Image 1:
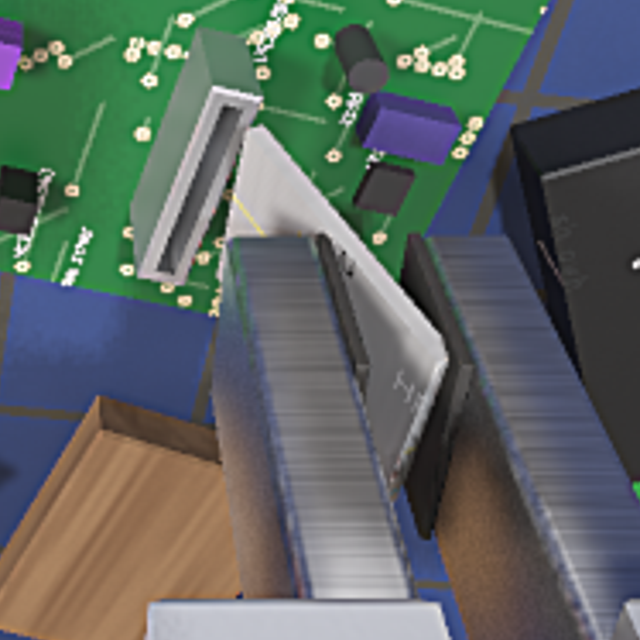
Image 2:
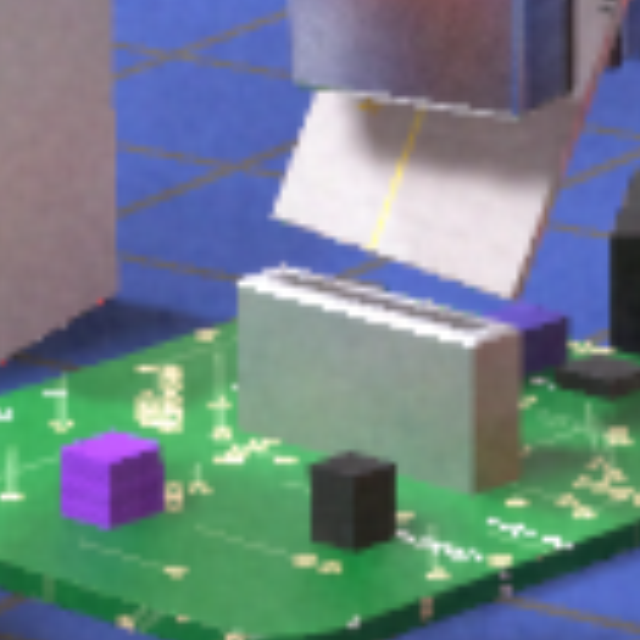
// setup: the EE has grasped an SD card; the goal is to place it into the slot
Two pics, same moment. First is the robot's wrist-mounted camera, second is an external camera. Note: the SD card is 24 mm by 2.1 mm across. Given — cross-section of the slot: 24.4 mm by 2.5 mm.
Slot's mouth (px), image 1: (197, 193)
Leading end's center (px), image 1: (237, 203)
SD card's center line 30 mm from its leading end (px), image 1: (403, 420)
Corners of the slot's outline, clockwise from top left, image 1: (222, 104), (243, 109), (174, 275), (155, 271)
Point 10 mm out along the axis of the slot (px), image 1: (208, 250)
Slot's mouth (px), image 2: (376, 301)
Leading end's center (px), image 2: (394, 260)
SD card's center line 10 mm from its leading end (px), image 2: (433, 150)
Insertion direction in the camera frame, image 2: [0.03, 0.93, 0.38]
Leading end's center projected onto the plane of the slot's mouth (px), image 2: (394, 288)
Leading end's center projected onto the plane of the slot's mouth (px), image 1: (234, 189)
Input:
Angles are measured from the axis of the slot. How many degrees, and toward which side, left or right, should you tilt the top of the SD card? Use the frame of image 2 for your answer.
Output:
20 degrees, left
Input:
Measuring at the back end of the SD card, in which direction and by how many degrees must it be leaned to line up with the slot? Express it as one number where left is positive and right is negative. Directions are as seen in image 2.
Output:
+20°
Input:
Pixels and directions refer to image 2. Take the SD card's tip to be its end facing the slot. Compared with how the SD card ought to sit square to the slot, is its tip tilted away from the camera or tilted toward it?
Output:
Toward it
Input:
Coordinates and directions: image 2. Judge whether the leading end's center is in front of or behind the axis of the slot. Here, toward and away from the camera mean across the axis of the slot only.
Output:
Behind
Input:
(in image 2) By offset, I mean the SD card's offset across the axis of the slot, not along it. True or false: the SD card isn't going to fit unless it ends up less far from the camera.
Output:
True
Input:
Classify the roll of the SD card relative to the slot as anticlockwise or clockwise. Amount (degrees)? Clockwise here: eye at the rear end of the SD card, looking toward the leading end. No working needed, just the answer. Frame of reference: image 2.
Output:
Anticlockwise, 15°
